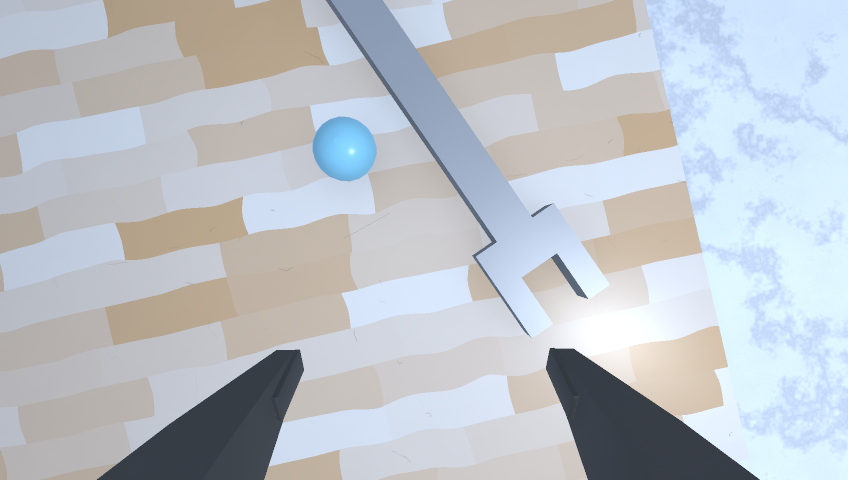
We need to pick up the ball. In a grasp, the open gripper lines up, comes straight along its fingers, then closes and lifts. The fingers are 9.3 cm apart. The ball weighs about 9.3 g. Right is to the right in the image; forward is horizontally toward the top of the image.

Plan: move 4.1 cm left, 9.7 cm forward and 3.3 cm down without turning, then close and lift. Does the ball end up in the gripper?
Yes.

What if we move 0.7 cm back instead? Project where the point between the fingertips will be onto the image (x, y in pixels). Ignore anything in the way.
(424, 377)

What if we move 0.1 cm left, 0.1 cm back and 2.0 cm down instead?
(421, 344)
